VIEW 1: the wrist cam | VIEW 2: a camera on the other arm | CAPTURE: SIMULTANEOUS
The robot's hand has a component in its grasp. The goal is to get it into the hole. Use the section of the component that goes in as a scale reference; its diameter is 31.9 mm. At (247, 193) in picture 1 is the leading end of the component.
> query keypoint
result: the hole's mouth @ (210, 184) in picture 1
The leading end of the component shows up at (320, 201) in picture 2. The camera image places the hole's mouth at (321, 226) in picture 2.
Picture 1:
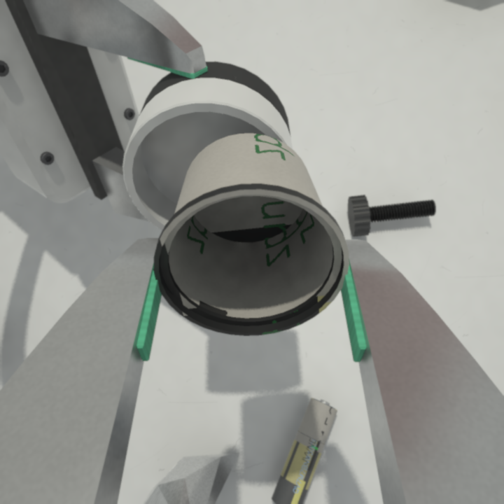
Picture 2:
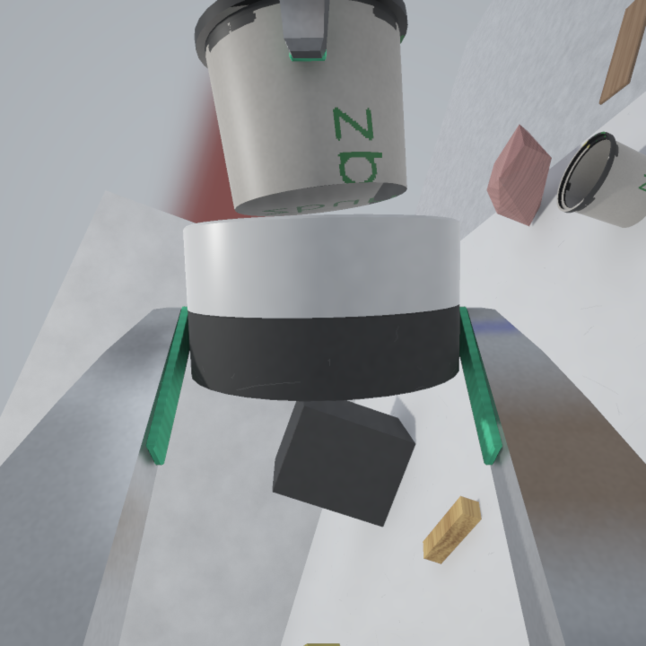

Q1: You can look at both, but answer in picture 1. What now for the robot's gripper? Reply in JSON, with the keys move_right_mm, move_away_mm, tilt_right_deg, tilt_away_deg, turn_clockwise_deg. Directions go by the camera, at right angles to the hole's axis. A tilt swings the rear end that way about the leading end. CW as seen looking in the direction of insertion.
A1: {"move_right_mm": -9.6, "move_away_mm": 1.7, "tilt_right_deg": -1, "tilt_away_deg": 6, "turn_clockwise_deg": 0}
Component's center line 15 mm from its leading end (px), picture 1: (249, 228)
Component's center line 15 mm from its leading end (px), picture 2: (311, 118)
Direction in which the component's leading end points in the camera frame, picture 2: [0.12, 0.99, 0.08]
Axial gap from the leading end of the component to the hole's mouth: 5 mm
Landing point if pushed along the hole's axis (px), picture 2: (321, 229)
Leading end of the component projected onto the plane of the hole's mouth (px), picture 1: (247, 181)
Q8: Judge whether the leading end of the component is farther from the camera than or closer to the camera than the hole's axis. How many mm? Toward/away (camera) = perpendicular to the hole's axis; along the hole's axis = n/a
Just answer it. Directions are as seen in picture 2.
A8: 10 mm farther
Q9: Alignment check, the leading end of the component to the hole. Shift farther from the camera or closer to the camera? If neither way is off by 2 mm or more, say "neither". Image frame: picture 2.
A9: Closer
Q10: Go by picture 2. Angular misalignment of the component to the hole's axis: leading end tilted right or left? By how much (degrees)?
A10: 5.4° right
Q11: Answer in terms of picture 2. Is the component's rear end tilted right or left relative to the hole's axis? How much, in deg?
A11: 5.4° left
